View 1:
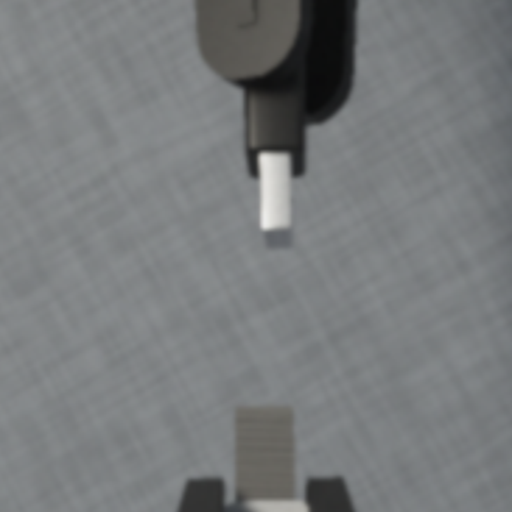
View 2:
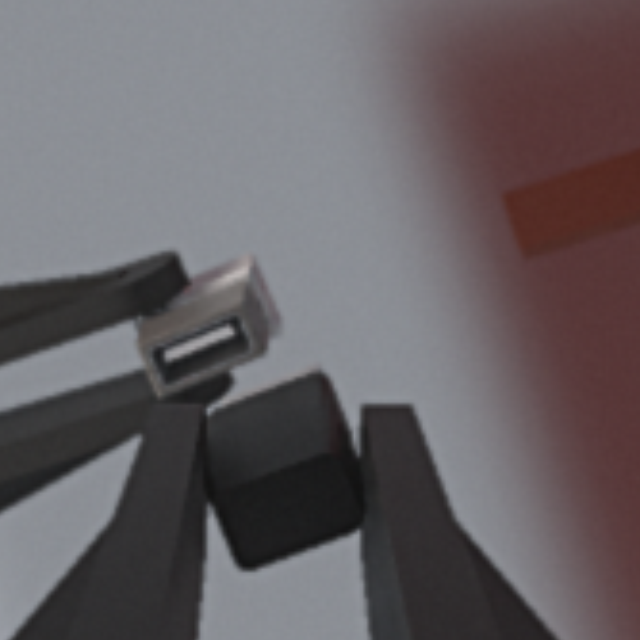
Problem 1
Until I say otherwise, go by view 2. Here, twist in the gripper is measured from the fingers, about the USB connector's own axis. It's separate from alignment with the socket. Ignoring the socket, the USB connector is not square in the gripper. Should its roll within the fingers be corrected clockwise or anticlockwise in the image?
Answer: Clockwise
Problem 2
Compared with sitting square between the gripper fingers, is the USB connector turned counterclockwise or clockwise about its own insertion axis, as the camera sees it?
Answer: Counterclockwise
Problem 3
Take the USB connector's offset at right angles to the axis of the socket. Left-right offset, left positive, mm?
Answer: -10 mm
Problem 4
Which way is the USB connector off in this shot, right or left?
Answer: It's off to the right.
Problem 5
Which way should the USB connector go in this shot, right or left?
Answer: It should go left.
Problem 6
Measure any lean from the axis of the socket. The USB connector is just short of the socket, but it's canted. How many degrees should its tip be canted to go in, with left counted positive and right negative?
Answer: -2°
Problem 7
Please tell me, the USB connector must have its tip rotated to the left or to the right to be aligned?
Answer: To the right.
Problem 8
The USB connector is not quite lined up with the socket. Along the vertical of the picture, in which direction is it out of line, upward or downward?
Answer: Upward
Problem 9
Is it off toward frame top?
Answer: Yes
